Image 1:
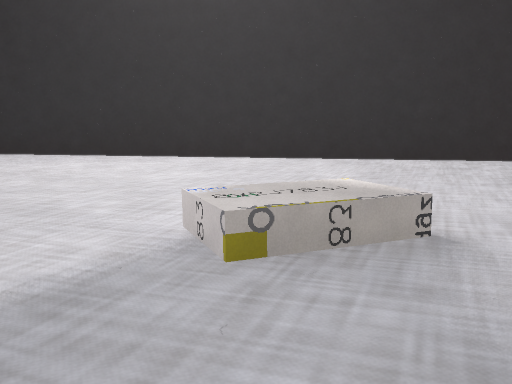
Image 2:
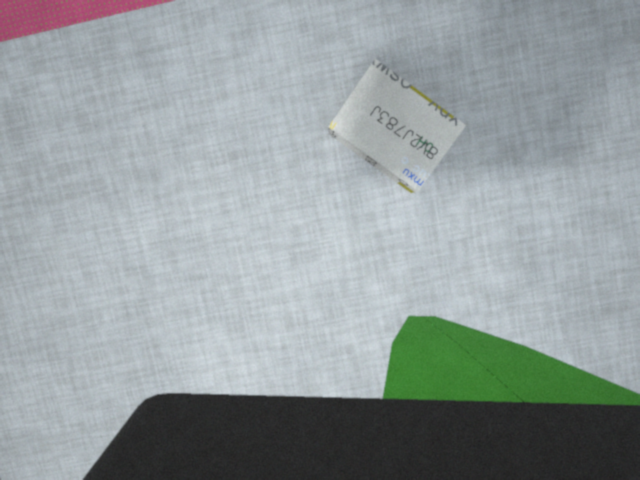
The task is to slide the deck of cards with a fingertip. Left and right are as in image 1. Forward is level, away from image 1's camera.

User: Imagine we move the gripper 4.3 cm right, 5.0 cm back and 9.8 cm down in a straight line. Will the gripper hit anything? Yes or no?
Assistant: No
